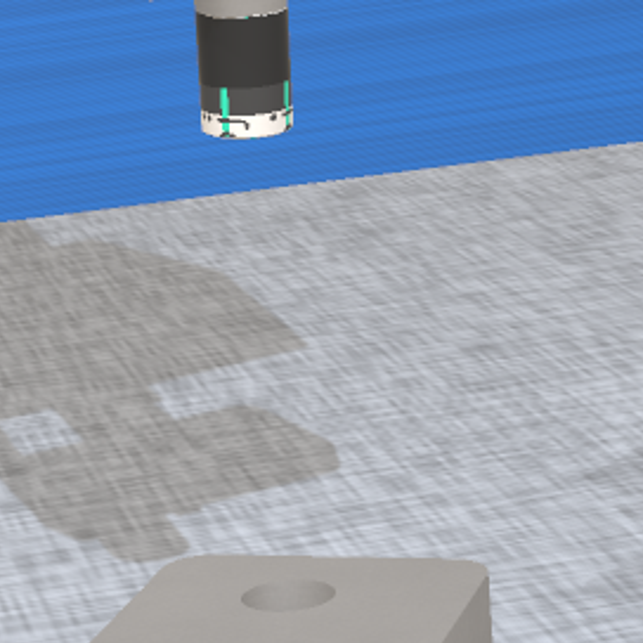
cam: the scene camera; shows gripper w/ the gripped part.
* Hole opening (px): (288, 595)
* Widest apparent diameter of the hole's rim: 95 px
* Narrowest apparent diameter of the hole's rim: 31 px
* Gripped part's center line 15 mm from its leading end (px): (242, 33)
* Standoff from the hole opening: 77.2 mm
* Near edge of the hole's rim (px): (289, 611)
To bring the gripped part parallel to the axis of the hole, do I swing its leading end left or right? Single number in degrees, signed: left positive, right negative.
-2
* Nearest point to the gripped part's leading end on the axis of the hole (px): (249, 129)
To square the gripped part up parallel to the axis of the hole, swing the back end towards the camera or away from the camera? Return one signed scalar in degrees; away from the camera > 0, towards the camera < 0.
3
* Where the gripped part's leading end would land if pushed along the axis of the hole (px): (286, 594)
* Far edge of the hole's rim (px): (287, 580)
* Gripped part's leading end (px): (247, 128)
